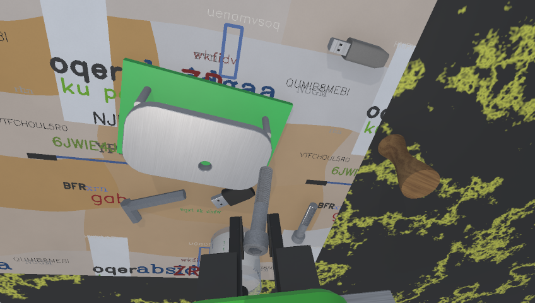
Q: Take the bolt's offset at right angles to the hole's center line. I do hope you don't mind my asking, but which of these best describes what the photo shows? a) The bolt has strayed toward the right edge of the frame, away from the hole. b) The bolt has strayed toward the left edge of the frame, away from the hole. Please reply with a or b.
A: a
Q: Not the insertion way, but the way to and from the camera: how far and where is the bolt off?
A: 18 mm too close to the camera
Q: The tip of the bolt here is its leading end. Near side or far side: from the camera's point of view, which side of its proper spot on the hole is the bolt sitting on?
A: Near side
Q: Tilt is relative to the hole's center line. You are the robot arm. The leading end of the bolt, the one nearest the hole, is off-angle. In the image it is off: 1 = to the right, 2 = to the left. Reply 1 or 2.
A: 1
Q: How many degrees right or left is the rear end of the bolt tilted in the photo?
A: 10° left.
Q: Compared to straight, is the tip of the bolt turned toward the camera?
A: Yes
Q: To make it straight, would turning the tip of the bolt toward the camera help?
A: No
